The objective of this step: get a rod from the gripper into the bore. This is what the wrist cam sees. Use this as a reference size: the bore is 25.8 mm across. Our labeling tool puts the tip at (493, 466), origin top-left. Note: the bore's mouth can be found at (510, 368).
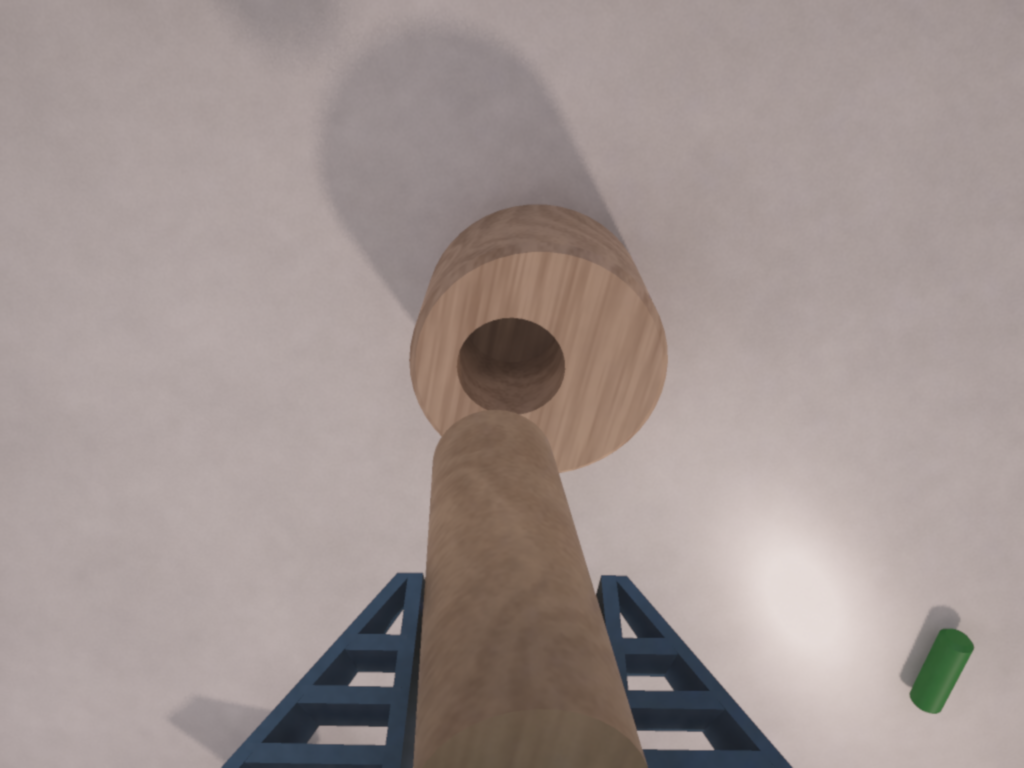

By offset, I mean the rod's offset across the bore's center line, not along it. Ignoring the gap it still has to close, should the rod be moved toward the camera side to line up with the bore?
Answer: Yes

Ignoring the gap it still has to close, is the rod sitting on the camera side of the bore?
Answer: No

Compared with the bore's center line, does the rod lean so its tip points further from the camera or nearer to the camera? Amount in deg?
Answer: 7.4 degrees further

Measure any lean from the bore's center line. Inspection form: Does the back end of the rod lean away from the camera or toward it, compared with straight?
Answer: The back end leans 7.4° toward the camera.

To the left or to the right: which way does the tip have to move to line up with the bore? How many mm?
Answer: 3 mm right

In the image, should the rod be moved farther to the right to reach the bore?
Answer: Yes
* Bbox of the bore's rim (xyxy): [456, 317, 564, 414]
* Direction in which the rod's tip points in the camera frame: [-0.07, -0.36, 0.93]
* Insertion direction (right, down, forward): [0.01, -0.47, 0.88]
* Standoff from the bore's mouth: 32 mm
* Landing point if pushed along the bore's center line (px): (497, 389)
